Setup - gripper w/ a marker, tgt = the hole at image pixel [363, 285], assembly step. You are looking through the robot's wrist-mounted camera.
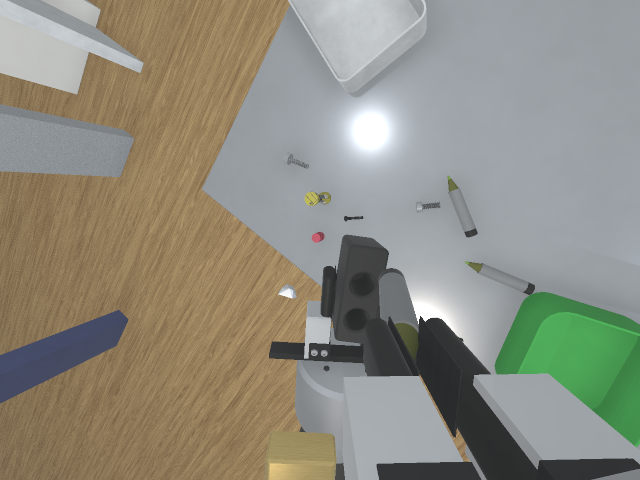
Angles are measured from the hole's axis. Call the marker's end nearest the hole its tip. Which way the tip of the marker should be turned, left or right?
It should be turned to the left.
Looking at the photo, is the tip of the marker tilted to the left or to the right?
To the right.
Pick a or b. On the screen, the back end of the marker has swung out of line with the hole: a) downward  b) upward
a
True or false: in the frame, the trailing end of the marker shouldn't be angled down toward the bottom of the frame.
True
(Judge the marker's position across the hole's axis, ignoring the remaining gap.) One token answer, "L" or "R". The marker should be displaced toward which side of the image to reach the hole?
L
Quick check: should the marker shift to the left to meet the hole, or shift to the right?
It should shift to the left.
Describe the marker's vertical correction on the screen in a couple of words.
Move it down
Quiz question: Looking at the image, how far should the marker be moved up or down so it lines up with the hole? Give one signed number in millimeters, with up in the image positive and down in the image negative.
-7.8 mm
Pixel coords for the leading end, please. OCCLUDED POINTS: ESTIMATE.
(391, 279)
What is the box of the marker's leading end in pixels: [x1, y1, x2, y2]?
[380, 269, 402, 290]
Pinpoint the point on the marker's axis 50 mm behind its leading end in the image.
(397, 316)
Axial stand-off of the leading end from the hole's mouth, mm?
13.2 mm
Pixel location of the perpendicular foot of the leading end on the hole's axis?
(366, 291)
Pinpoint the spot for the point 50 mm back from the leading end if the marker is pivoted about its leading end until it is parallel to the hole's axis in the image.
(420, 313)
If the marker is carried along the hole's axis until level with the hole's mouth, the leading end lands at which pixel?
(386, 273)
